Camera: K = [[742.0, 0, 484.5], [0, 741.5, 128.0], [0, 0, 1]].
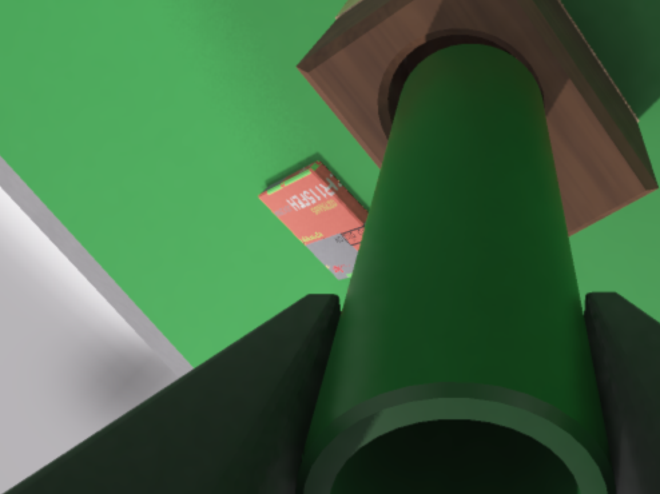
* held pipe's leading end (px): (471, 112)
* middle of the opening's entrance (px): (460, 109)
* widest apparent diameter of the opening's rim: 150 px
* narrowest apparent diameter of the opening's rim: 137 px
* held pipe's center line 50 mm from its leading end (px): (463, 309)
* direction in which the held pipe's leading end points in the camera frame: [0.00, -0.41, 0.91]
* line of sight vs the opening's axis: 23 degrees
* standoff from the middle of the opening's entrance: 2.4 mm
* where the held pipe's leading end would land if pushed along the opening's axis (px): (472, 107)
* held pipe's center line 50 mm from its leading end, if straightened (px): (434, 307)

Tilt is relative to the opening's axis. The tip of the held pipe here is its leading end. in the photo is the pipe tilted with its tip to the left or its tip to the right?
left

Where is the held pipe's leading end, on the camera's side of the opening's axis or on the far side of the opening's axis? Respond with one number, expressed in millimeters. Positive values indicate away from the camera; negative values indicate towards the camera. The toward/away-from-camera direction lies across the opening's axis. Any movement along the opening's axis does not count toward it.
-0.8

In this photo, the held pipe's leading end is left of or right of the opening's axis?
right
